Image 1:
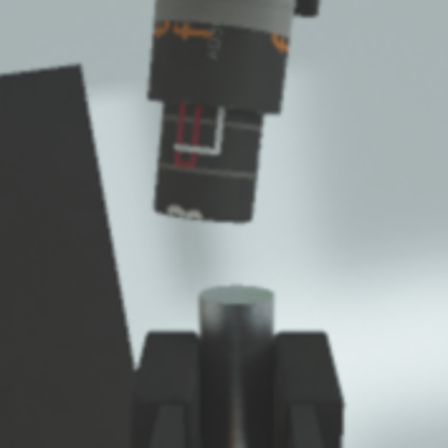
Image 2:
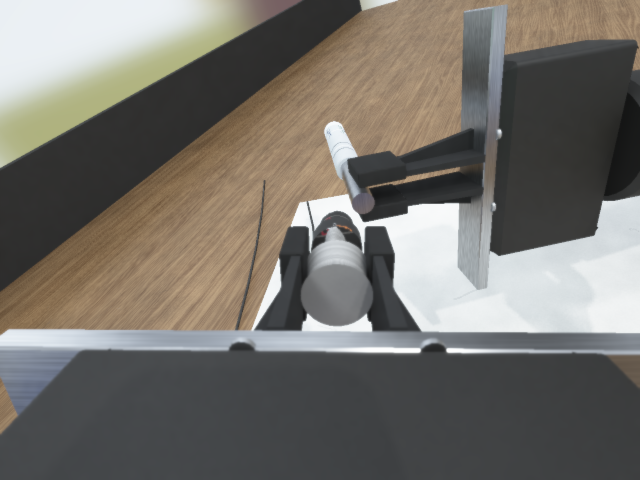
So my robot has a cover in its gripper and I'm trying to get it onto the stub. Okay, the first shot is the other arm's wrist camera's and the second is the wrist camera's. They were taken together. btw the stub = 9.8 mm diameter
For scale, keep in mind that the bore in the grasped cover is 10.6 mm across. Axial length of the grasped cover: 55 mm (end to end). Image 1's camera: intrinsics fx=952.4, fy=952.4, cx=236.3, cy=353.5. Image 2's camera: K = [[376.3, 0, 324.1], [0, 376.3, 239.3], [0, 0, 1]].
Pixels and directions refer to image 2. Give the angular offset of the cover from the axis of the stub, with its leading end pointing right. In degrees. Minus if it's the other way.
+4

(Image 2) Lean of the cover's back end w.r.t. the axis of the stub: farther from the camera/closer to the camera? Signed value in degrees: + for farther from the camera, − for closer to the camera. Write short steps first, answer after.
Leading end at (336, 226)
50 mm back along its center line: (336, 287)
If it were straight, that would be at (353, 301)
The difference has a component of 16.8 px closer to the camera
At about 2.75 px/mm, that's 16.8 / 2.75 = 6.1 mm
Its back end leans asin(6.1 / 50) = 7° that way, so its leading end points farther from the camera
=> -7

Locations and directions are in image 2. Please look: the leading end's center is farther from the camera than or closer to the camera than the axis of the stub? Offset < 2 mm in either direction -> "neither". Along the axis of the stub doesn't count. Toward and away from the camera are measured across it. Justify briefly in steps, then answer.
Image 2: leading end at (336, 226), stub at (363, 203)
Image 1: leading end at (202, 216), stub at (236, 294)
Let g be the gap along the axis, d the offset away from image 2's camera, and s the offset to the right in image 2
s ≈ -13.4 mm
In image 2 it looks 4.6 mm out along the axis: 0.42 g + 0.9 d + 0.09 s = 4.6
In image 1 it looks 10.7 mm out along the axis: 0.97 g - 0.04 d - 0.24 s = 10.7
Solving: g = 7.8 mm, d = 2.8 mm
=> farther
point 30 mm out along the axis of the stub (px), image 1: (236, 48)
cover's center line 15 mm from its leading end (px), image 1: (214, 105)
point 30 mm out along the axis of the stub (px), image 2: (376, 236)
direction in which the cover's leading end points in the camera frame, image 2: [0.03, -0.39, 0.92]
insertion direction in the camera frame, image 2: [-0.07, -0.48, 0.88]
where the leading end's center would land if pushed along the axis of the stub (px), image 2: (334, 218)
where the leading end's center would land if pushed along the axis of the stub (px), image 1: (203, 272)
